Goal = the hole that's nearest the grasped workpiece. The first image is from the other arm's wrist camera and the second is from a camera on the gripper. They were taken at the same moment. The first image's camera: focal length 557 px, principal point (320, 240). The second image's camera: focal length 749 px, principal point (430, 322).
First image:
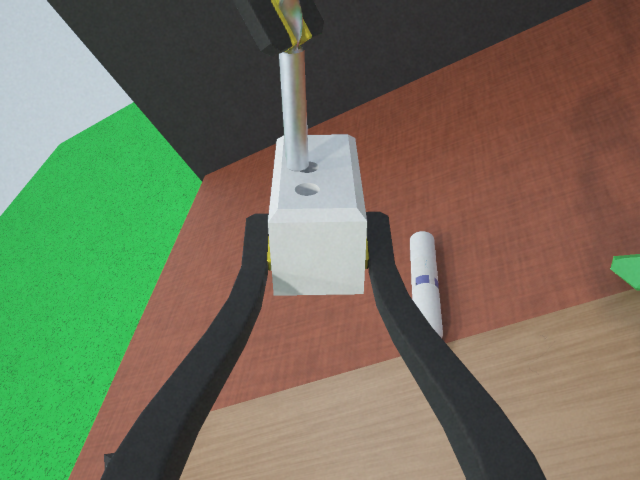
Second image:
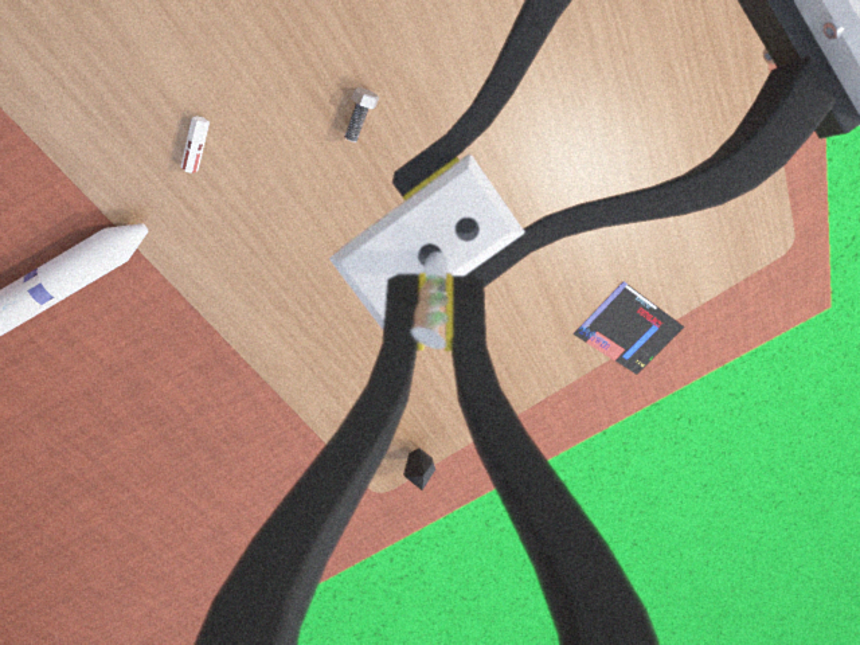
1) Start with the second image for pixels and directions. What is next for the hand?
Move the grasped workpiece 1.7 mm to the left and 1.7 mm toward the top of the picture. Then guide it straight in.
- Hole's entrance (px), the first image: (307, 167)
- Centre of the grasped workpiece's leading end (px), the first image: (297, 167)
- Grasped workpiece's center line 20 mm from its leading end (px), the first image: (293, 89)
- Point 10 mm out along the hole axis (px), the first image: (306, 130)
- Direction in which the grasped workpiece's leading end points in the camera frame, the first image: [0.02, 0.82, 0.58]
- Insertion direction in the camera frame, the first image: [0.01, 0.80, 0.59]
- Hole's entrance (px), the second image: (430, 255)
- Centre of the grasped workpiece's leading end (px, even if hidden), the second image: (437, 263)
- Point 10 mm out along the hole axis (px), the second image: (429, 261)
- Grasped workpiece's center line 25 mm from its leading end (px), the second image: (435, 284)
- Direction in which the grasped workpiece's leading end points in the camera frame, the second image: [0.03, -0.25, 0.97]
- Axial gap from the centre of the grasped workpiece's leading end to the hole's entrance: 0.2 mm
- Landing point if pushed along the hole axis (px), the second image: (437, 263)
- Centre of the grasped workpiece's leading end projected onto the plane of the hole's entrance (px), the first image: (297, 167)
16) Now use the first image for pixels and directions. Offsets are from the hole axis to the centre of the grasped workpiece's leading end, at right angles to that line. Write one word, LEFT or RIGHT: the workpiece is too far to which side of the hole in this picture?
LEFT
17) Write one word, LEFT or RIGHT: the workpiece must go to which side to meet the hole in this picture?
RIGHT
